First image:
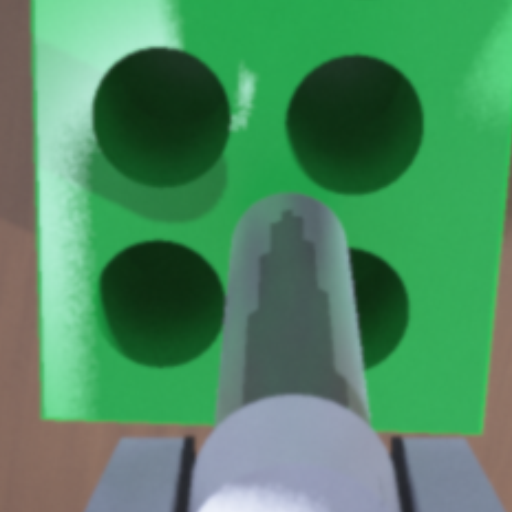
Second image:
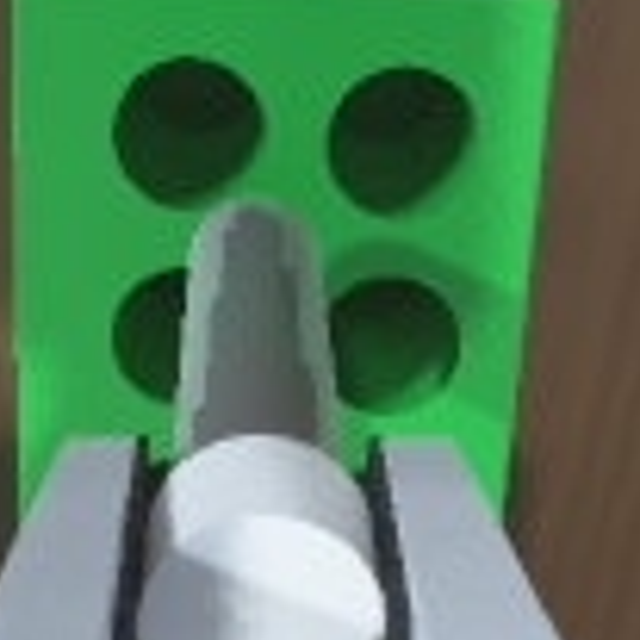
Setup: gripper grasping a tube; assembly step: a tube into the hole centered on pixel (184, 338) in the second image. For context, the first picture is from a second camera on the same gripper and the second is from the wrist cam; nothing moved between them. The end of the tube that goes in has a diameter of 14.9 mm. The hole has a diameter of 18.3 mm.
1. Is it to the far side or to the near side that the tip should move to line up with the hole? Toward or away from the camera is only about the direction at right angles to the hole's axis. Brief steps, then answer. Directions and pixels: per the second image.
The second image: tip at x=254, y=255, hole at x=184, y=338
The first image: tip at x=288, y=247, hole at x=354, y=126
Let g be the gap along the axis, d the offset away from the second image's camera, and s the offset to the right in the second image
s ≈ 7.8 mm
In the second image it looks -10.5 mm out along the axis: 0.33 g + 0.94 d - 0.05 s = -10.5
In the first image it looks 12.9 mm out along the axis: 0.21 g - 0.93 d - 0.29 s = 12.9
Solving: g = 9.6 mm, d = -14.1 mm
Answer: Far side
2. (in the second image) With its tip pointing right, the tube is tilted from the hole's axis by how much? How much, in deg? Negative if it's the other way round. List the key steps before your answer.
Tip at x=254, y=255
50 mm back along its center line: x=257, y=413
If it were straight, that would be at x=254, y=413
The difference has a component of 3.1 px right
At about 10.82 px/mm, that's 3.1 / 10.82 = 0.3 mm
Its rear end leans asin(0.3 / 50) = 0° that way
Answer: 0
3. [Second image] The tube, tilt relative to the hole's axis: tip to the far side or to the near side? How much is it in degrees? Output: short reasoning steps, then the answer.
If it were straight, the tube would be seen about 17° from end-on
It's seen about 17° from end-on
Its rear end leans 17 - 17 = 0°
Answer: 0°
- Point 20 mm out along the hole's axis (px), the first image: x=362, y=161
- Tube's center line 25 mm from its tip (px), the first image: x=290, y=307
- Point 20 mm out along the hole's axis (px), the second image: x=178, y=396
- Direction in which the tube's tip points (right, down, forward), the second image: [-0.01, -0.44, 0.90]
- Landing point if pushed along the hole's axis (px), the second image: x=254, y=232
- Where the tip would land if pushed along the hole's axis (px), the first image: x=288, y=228
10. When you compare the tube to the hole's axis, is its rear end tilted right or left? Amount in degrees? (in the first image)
0°
